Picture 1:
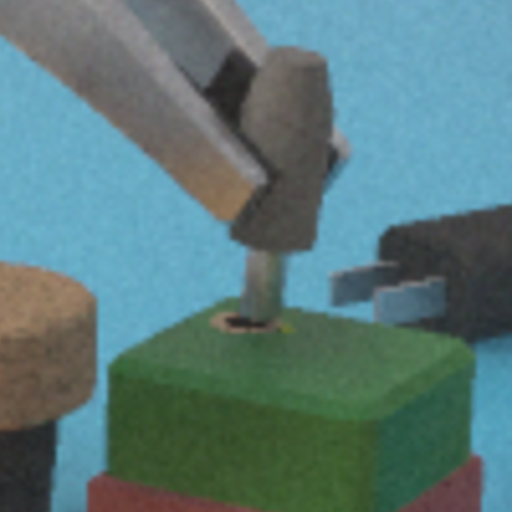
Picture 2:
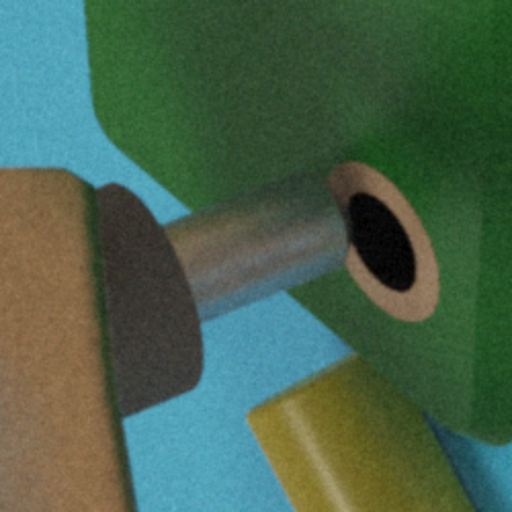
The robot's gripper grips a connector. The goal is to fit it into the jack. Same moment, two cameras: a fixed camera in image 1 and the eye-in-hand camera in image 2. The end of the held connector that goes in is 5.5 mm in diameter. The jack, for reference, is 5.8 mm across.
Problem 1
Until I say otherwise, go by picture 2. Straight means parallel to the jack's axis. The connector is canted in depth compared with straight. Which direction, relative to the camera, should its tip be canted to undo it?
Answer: Away from the camera

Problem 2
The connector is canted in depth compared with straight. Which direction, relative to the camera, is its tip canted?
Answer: Toward the camera

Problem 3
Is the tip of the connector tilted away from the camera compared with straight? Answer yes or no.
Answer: no

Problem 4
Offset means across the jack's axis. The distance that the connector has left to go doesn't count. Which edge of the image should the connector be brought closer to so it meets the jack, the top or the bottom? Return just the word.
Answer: bottom

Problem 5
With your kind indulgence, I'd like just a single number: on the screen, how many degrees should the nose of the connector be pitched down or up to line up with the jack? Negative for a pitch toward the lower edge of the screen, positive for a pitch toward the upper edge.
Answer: +6°

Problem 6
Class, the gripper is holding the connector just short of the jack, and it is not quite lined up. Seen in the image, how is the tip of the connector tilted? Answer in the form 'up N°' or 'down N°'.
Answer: down 6°

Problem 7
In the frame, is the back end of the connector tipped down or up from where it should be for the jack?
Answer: up

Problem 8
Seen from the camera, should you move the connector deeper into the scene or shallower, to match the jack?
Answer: Shallower
